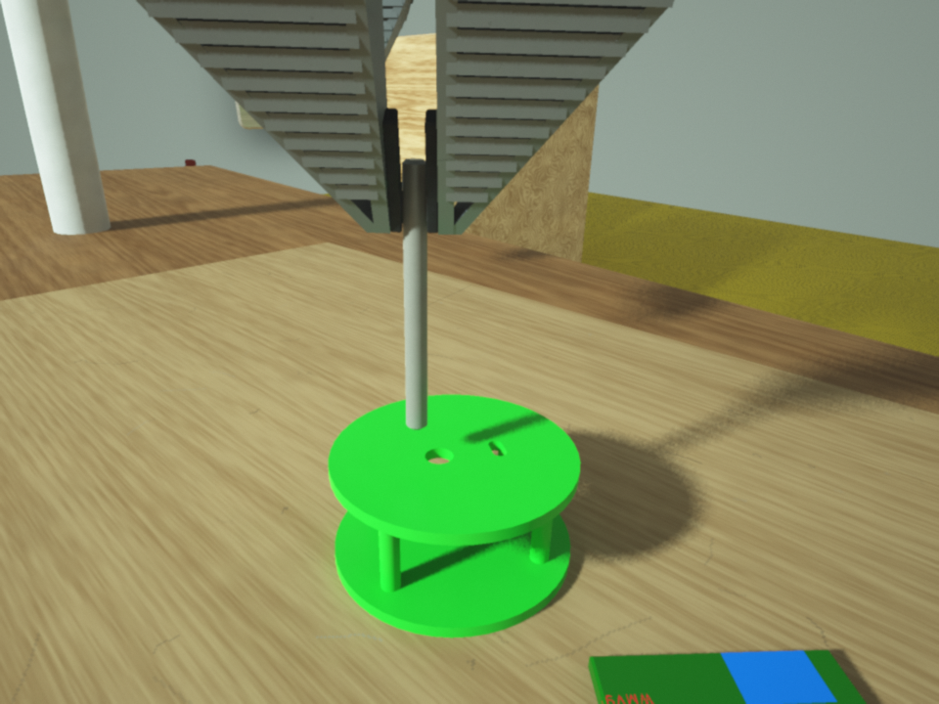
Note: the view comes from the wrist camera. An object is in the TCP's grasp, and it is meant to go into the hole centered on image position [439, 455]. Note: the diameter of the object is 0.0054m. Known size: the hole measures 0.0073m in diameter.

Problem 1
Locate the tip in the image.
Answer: (416, 426)
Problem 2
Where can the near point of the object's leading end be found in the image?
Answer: (416, 430)
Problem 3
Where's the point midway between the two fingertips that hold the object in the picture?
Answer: (415, 225)
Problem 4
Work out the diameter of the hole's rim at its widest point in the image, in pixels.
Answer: 28 px
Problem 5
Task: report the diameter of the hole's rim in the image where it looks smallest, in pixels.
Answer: 16 px
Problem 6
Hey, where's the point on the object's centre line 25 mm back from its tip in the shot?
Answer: (416, 333)
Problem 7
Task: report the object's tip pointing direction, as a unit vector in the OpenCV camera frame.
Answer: [-0.03, 0.92, 0.39]
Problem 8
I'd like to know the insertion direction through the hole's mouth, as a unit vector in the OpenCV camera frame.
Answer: [-0.03, 0.92, 0.39]
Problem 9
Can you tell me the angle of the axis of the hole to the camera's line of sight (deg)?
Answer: 57°
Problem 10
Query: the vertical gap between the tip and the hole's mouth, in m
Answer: 0.0088 m
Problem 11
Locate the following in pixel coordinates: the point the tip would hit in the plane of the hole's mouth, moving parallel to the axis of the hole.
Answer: (417, 456)
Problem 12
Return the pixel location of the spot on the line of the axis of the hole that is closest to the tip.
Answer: (439, 425)
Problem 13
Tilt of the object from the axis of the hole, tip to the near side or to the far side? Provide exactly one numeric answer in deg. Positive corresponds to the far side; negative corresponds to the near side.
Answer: 0
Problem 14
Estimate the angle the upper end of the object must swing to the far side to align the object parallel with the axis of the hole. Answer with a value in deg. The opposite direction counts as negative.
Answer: 0
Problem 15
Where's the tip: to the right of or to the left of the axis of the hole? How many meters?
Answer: left, 0.0056 m
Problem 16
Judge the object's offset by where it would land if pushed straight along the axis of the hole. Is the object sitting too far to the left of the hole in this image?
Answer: Yes
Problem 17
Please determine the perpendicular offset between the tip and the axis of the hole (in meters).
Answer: 0.0056 m
